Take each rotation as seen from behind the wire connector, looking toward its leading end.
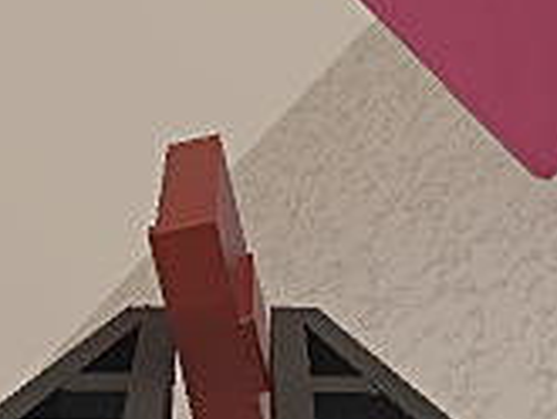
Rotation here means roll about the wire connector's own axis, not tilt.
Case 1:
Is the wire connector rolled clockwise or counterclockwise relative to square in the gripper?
counterclockwise

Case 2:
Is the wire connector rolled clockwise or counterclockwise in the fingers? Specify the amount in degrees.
13° counterclockwise
